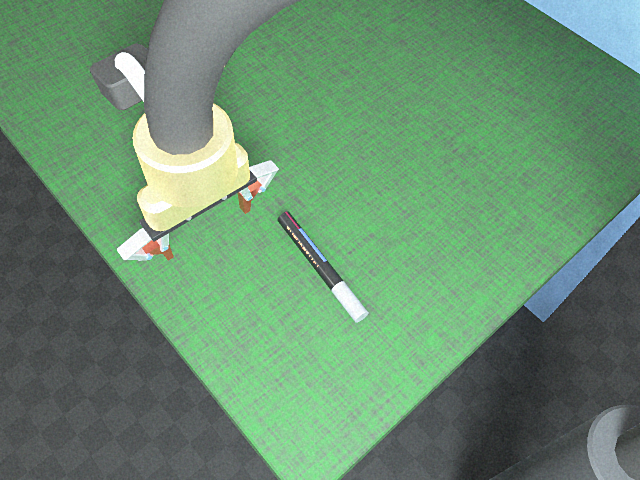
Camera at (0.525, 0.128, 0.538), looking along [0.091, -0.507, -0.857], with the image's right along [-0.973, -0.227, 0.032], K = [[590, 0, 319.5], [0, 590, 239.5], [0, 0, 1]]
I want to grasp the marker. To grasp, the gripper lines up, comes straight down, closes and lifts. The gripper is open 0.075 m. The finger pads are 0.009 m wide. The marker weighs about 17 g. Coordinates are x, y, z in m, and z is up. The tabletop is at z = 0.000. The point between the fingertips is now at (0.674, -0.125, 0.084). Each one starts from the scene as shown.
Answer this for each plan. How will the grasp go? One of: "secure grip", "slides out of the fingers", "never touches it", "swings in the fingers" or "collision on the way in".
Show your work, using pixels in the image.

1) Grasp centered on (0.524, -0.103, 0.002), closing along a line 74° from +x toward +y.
Open fingertips: (339, 358) and (374, 295)
Their height above the table: 0.002 m
Way in: clear.
The fingers overlap it by 0.014 m from their tips.
They meet a corner or a slope.
That's too steep for friction to hold.
Answer: slides out of the fingers

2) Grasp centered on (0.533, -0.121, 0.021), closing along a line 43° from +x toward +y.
Open fingertips: (320, 316) and (386, 281)
Their height above the table: 0.021 m
Way in: clear.
Between the pads: nothing. They close 0.004 m short of it.
Answer: never touches it

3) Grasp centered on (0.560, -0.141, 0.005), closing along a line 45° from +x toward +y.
Open fingertips: (298, 300) and (361, 266)
Their height above the table: 0.005 m
Way in: clear.
The fingers overlap it by 0.012 m from their tips.
Width at the pads: 0.015 m
Once gripped, the pads press on it head-on.
Weight: about 17 g
Center of mass: (321, 265), 0.020 m horizontally from the middle of where it's gripped
The pads can hold that.
Answer: secure grip
